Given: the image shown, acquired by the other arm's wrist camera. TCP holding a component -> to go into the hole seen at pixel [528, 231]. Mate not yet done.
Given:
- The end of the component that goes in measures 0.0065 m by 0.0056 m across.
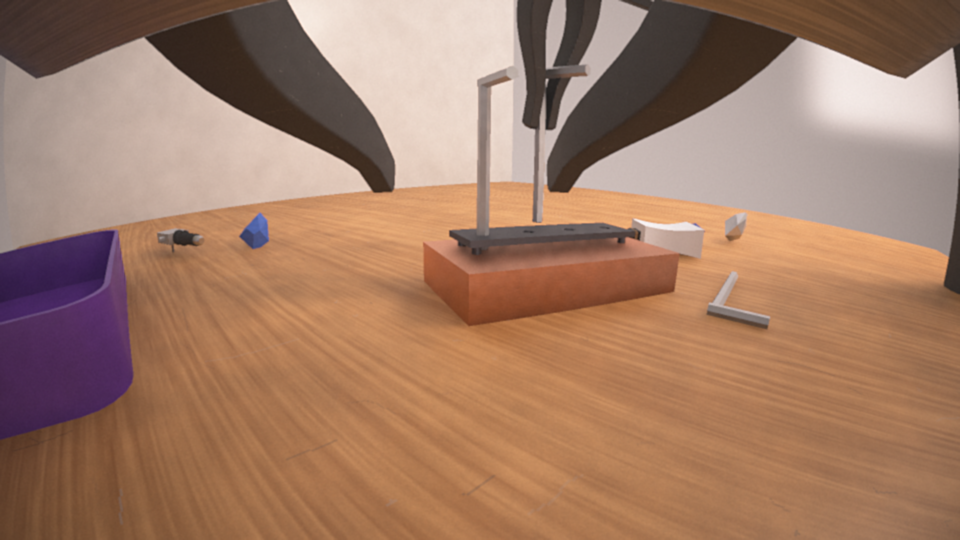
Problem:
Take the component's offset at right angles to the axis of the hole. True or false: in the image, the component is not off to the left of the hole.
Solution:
True

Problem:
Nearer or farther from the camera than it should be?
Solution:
farther
